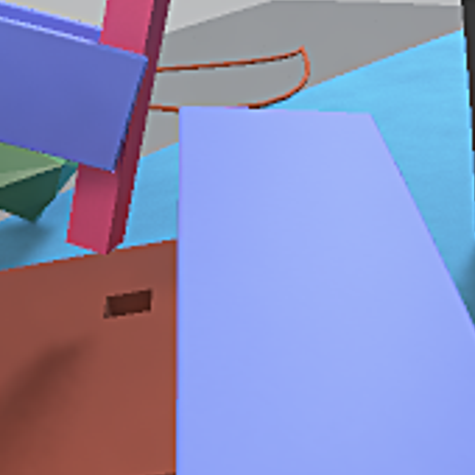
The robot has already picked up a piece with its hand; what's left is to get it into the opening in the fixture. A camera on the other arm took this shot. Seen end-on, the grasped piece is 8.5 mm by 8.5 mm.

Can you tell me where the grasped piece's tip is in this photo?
(95, 242)
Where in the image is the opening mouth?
(128, 303)
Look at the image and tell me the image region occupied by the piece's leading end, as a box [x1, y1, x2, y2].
[65, 229, 123, 255]
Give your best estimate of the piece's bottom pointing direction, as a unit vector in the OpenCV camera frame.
[-0.20, 0.86, 0.48]
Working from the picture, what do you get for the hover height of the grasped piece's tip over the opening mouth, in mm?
14.3 mm
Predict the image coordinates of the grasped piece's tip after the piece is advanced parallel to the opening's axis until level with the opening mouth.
(111, 306)
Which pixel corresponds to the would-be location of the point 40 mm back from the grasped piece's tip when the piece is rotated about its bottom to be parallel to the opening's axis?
(47, 42)
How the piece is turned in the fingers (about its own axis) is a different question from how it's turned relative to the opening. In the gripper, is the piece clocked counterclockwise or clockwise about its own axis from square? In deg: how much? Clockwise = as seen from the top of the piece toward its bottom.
Can't tell exactly from this view: somewhere between 29° clockwise and 2° counterclockwise. I'd look again from closer, or from another side.
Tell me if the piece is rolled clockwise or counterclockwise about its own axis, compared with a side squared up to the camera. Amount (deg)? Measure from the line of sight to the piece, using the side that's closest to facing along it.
Hard to tell from this view: somewhere between 27° clockwise and 3° counterclockwise. I'd look again from closer, or from another side.
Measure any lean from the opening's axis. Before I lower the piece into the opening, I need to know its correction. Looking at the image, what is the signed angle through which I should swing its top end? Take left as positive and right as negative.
21°
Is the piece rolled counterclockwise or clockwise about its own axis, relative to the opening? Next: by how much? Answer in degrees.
Can't tell exactly from this view: somewhere between 29° clockwise and 1° counterclockwise. I'd look again from closer, or from another side.
